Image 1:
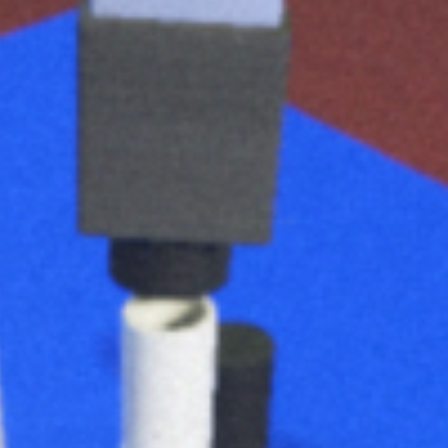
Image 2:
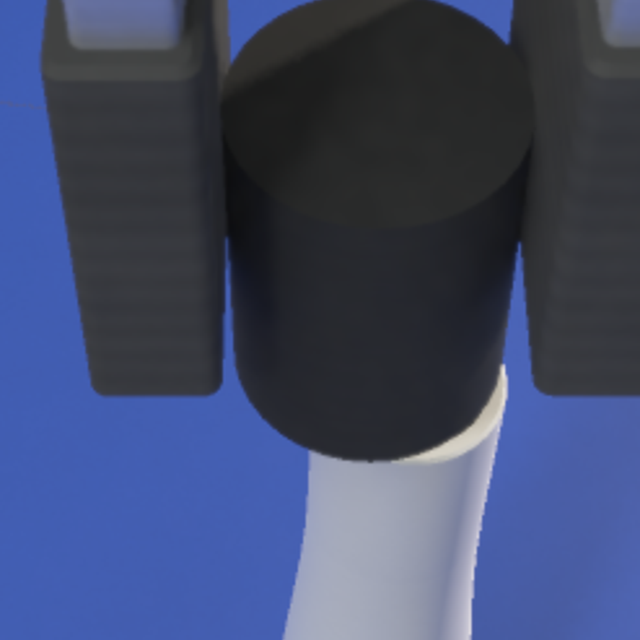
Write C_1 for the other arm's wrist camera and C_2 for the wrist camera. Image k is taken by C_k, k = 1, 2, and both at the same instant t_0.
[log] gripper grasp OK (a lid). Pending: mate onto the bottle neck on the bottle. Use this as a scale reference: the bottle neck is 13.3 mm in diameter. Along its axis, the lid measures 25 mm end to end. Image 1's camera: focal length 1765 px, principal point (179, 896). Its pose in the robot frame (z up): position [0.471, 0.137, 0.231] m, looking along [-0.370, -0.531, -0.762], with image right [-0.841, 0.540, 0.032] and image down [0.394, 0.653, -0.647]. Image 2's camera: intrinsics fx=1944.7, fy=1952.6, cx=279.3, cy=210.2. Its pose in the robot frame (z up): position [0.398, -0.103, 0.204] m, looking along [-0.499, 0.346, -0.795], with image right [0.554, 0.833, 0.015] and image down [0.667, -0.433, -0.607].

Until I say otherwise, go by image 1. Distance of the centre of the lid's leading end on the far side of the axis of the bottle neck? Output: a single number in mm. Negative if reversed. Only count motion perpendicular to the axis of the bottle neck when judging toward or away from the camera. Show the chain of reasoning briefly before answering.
Image 1: leading end at (168, 271), bottle neck at (169, 309)
Image 2: leading end at (367, 348), bottle neck at (410, 378)
Let g be the gap along the axis, d the offset away from image 1's camera, and s the offset to the right in image 1
s ≈ -0.3 mm
In image 1 it looks 5.2 mm out along the axis: 0.85 g + 0.52 d = 5.2
In image 2 it looks -3.1 mm across the axis (right is positive): -0.99 d - 0.15 s = -3.1
Solving: g = 4.2 mm, d = 3.2 mm
So: 3.2
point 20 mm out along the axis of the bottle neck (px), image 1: (174, 177)
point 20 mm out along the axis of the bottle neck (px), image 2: (433, 199)
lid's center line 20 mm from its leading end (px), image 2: (375, 155)
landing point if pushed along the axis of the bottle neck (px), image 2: (364, 382)
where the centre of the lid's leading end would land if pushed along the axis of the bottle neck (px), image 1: (167, 297)
